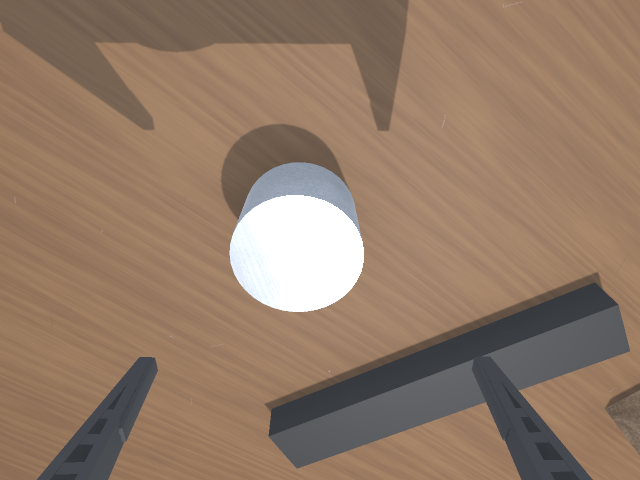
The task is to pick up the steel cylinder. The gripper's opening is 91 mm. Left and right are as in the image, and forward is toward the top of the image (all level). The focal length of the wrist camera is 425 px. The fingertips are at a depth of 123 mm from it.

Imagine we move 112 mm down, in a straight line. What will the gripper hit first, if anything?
The table

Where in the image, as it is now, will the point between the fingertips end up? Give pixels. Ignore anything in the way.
(315, 208)

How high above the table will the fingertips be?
-6 mm
